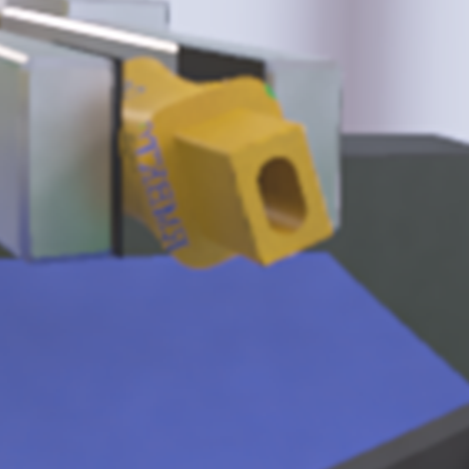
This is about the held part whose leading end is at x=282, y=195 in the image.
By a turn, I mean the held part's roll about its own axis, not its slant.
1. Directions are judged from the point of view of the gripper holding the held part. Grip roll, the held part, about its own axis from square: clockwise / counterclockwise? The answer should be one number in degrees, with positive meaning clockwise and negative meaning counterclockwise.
18.8
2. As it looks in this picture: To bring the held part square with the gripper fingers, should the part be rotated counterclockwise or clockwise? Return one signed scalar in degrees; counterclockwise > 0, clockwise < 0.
-18.8
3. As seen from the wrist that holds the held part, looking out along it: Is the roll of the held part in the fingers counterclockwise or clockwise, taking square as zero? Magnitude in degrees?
18.8 degrees clockwise
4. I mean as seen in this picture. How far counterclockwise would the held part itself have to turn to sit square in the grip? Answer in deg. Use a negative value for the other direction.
-18.8
